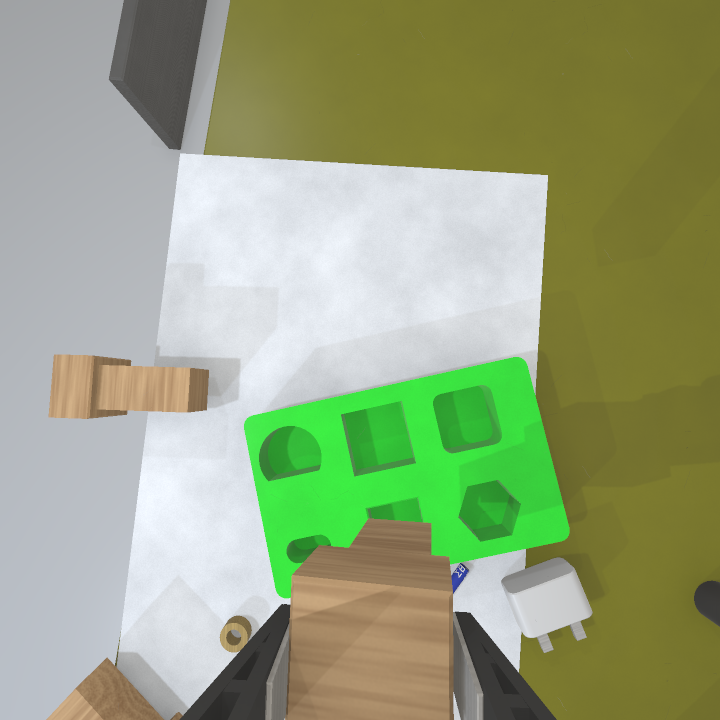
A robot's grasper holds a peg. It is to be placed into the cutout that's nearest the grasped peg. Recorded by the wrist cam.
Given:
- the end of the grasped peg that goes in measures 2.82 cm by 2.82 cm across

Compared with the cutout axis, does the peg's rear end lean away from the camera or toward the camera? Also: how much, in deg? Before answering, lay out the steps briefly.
Tip at (399, 553)
50 mm back along its center line: (385, 605)
If it were straight, that would be at (407, 618)
The difference has a component of 15.1 px toward the camera
At about 3.27 px/mm, that's 15.1 / 3.27 = 4.6 mm
Its rear end leans asin(4.6 / 50) = 5° that way, so its tip points away from the camera
Answer: 5° toward

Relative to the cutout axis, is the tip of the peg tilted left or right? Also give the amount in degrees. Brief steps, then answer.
Tip at (399, 553)
50 mm back along its center line: (385, 605)
If it were straight, that would be at (407, 618)
The difference has a component of 19.7 px left
At about 3.13 px/mm, that's 19.7 / 3.13 = 6.3 mm
Its rear end leans asin(6.3 / 50) = 7° that way, so its tip points right
Answer: 7° right

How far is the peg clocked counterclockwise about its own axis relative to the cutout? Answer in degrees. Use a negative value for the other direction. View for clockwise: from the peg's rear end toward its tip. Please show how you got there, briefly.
Across its tip, its midline runs from (367, 551) to (431, 556)
Matched to the cutout, that would run from (368, 559) to (430, 548)
So it's rolled about 14° clockwise
Answer: -14

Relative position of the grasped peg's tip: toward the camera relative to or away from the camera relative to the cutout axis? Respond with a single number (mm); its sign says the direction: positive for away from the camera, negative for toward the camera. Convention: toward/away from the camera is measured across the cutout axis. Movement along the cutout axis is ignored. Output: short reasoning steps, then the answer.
Tip at (399, 553), cutout at (398, 529)
Gap along the axis ≈ 69.9 mm
Pushed straight in, it lands at (393, 507)
Its miss has a component of 23.1 px toward the camera
Scale that way ≈ 1.67 px/mm
Offset = 23.1 / 1.67 = 13.8 mm
Answer: -13.8
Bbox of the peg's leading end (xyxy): [366, 518, 431, 591]
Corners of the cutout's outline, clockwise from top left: (367, 509), (418, 498), (430, 550), (378, 561)
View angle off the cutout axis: 19°
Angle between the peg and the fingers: 9°
